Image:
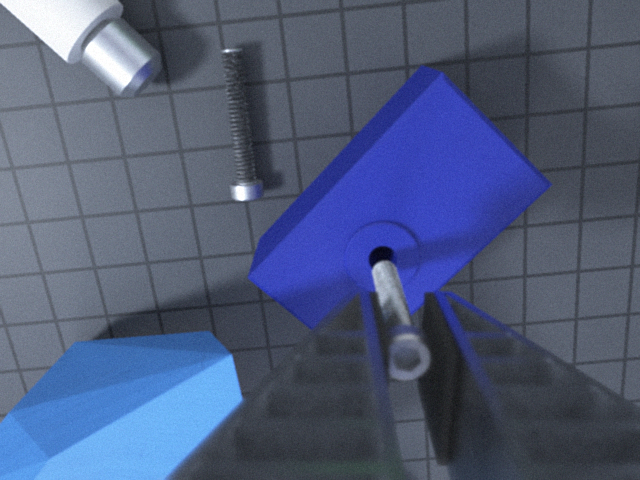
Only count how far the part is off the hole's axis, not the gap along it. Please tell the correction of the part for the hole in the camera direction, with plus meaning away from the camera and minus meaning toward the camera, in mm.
-1.0 mm
